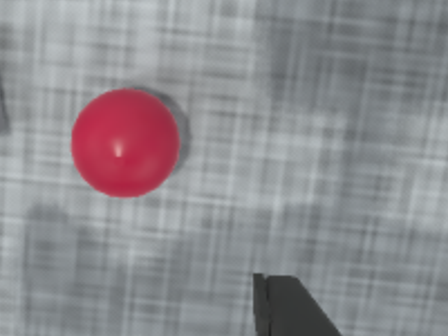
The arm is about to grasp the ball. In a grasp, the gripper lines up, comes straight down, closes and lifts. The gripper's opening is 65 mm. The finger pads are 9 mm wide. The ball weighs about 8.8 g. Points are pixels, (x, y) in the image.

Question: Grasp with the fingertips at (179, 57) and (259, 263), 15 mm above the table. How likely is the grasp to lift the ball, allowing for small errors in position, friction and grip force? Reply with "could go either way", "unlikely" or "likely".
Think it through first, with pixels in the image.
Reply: Way in: clear.
Between the pads: nothing. They close 3 mm to the side of it.
Answer: unlikely
